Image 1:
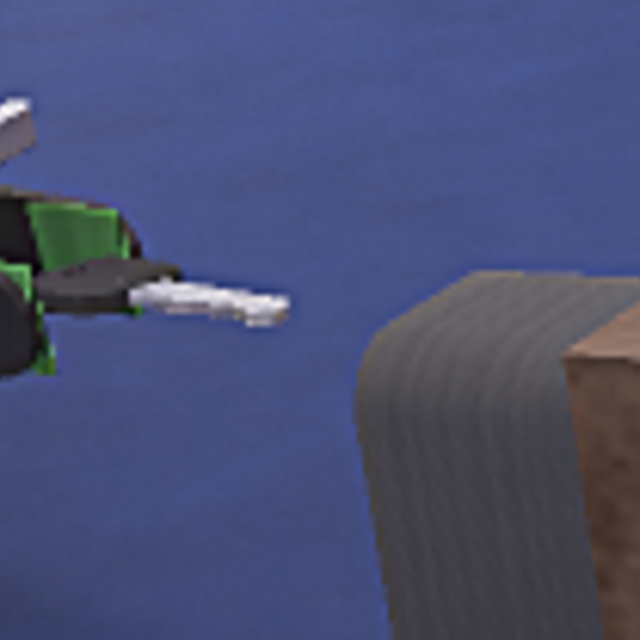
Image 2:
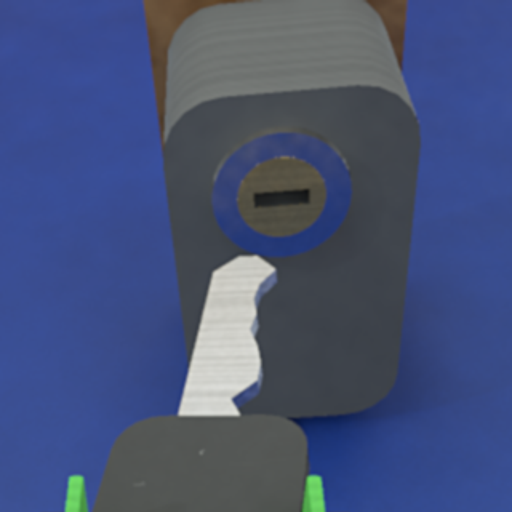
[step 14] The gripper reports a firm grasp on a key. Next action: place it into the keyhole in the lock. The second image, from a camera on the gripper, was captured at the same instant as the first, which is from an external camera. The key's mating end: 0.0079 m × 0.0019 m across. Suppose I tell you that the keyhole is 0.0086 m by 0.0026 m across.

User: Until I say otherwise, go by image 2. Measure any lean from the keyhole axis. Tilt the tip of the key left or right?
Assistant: Left
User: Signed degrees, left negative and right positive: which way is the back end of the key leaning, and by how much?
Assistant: -9°
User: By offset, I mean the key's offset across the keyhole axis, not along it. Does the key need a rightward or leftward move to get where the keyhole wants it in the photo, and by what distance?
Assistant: Rightward, 5 mm
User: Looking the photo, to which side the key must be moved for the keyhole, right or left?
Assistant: Right
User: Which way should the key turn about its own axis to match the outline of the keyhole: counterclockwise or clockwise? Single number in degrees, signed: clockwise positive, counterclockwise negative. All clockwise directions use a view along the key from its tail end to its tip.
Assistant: 4
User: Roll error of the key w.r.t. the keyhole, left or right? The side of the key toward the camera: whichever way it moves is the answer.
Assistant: Left
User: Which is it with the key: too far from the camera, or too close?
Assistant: Too close to the camera, 10 mm.
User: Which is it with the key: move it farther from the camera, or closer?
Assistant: Move it farther from the camera, 10 mm.
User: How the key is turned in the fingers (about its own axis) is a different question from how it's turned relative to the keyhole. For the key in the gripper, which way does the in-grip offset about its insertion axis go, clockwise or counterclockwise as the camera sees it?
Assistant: counterclockwise
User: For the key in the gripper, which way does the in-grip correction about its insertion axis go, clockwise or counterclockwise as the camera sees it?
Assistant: clockwise
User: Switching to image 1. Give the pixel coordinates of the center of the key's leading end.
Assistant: [280, 315]
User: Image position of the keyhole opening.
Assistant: [443, 407]
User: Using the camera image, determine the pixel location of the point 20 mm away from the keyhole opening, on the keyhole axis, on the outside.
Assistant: [323, 397]
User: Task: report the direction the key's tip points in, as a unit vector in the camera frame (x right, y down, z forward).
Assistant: [0.74, 0.10, -0.66]
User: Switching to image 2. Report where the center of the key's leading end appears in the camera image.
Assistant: [248, 263]
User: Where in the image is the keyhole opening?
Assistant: [281, 198]
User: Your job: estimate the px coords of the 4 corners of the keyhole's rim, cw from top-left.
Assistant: [253, 192], [309, 188], [309, 203], [254, 207]
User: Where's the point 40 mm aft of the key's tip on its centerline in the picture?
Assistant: [199, 503]
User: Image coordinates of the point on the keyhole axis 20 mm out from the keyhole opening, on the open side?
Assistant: [290, 274]
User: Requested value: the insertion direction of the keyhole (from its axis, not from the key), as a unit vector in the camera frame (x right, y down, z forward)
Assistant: [0.00, -0.73, 0.68]
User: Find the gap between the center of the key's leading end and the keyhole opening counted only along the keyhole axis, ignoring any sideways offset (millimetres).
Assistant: 30 mm
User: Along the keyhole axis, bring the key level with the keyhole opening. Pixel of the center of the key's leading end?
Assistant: [240, 145]
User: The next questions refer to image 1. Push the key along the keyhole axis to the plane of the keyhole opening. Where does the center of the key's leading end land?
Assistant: [456, 327]
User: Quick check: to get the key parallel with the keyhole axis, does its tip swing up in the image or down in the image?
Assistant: Up
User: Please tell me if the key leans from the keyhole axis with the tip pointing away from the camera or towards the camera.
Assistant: Towards
